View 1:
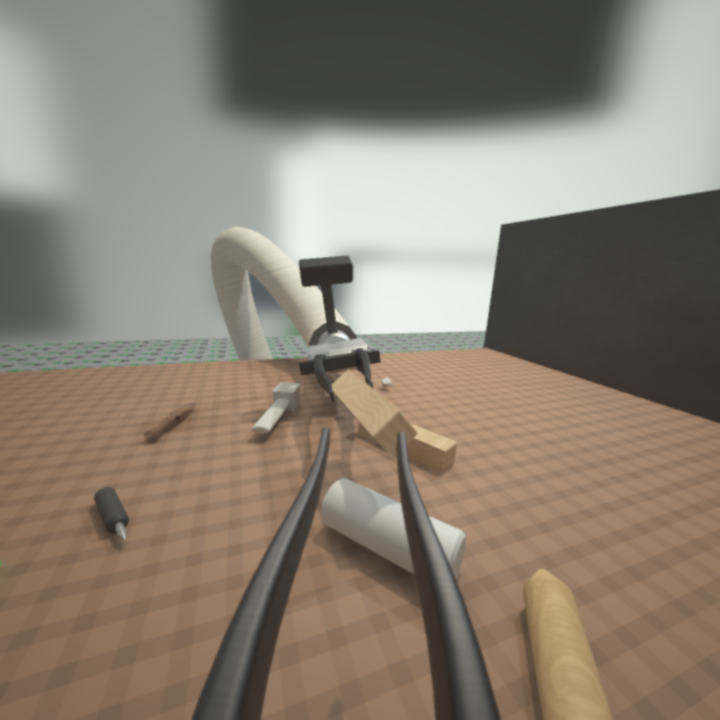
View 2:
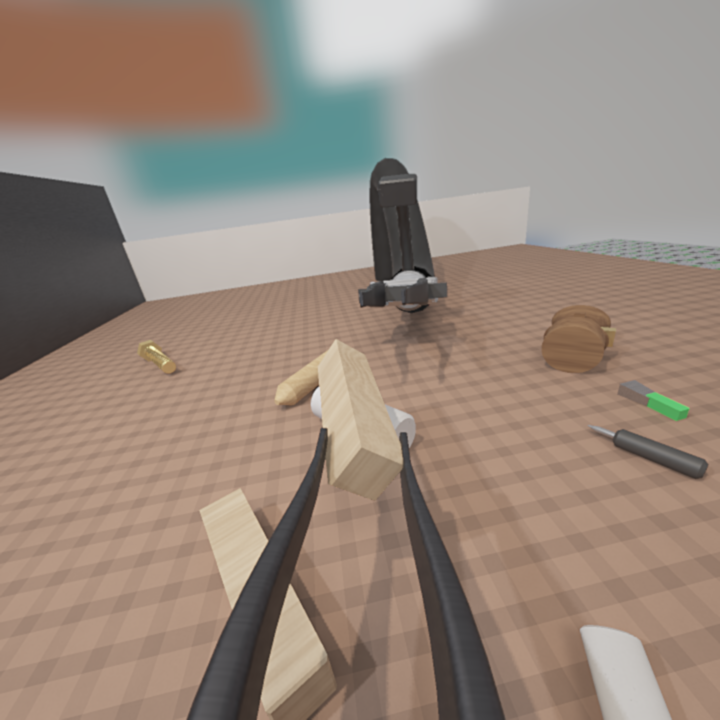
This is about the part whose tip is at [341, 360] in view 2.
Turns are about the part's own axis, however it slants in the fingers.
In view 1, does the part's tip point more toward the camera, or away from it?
Toward
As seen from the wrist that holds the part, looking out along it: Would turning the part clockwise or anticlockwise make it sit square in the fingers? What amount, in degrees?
32 degrees anticlockwise
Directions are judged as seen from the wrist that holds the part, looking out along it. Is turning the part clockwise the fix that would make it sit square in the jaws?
No
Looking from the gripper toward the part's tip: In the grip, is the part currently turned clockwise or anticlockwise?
Clockwise
